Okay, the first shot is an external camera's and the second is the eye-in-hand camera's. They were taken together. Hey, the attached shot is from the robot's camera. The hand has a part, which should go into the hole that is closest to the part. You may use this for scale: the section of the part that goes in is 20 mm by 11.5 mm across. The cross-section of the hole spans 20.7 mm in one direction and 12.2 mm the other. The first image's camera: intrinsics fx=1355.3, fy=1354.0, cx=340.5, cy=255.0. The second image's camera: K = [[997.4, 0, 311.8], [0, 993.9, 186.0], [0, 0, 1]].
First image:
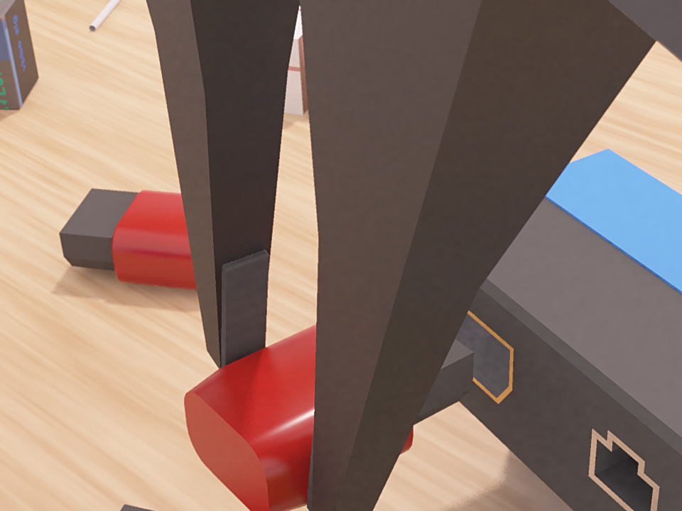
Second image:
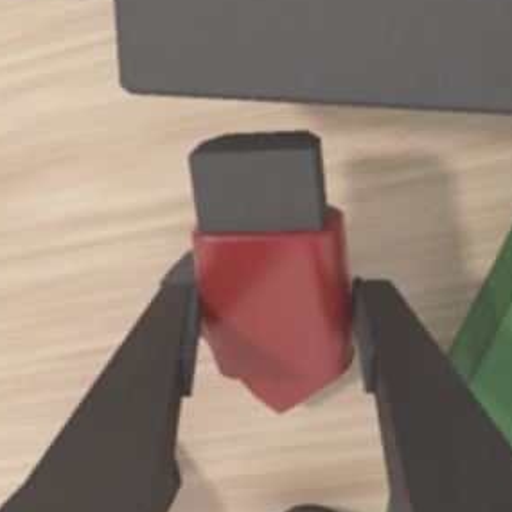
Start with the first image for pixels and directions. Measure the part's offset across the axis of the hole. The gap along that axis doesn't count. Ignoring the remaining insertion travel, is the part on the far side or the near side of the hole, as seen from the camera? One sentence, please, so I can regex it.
It is on the near side.
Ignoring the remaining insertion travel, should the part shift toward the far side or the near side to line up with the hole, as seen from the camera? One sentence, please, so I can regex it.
It should shift toward the far side.
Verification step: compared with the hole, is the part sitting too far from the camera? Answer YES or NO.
NO
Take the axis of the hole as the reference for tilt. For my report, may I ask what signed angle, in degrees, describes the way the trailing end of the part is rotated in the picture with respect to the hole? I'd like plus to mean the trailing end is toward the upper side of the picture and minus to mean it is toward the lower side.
-3.3°
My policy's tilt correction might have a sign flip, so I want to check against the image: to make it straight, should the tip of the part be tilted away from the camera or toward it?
The tip should be tilted toward the camera.
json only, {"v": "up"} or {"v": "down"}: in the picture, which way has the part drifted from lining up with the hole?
{"v": "up"}
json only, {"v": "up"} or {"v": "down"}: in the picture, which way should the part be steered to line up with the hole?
{"v": "down"}
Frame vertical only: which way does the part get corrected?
Toward the bottom
